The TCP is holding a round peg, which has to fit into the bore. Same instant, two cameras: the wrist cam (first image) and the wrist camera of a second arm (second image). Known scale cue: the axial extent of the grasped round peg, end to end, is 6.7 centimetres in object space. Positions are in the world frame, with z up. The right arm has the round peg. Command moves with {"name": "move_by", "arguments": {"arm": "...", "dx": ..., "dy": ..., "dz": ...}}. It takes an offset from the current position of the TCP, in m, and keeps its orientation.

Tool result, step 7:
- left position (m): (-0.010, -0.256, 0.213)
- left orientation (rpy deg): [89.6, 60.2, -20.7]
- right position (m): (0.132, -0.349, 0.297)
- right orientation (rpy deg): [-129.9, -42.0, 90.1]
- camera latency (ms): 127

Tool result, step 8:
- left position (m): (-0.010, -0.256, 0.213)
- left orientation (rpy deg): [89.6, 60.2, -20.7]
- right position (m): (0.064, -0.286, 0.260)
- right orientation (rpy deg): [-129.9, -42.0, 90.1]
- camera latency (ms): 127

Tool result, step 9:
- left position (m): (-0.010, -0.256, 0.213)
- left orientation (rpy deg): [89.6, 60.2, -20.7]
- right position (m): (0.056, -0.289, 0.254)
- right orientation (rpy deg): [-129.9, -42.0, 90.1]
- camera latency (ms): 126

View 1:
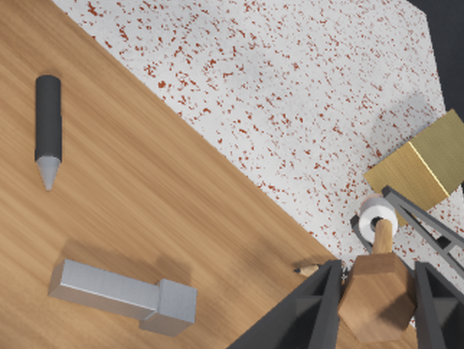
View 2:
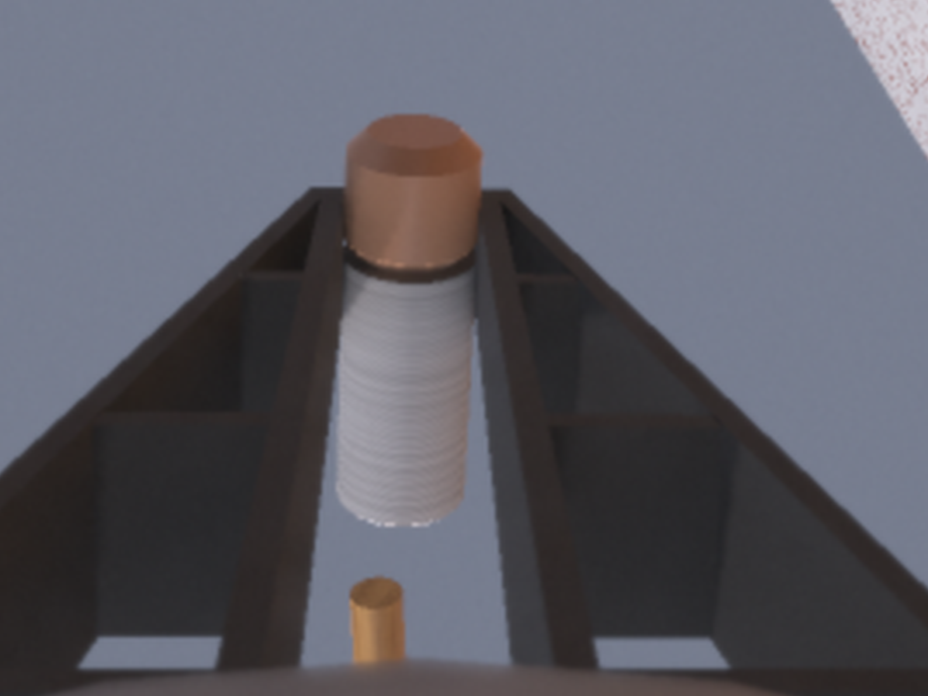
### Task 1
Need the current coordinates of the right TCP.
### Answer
(0.056, -0.289, 0.254)
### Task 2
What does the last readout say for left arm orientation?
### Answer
[89.6, 60.2, -20.7]
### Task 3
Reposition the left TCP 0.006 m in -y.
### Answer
{"name": "move_by", "arguments": {"arm": "left", "dx": 0.000, "dy": -0.006, "dz": 0.000}}
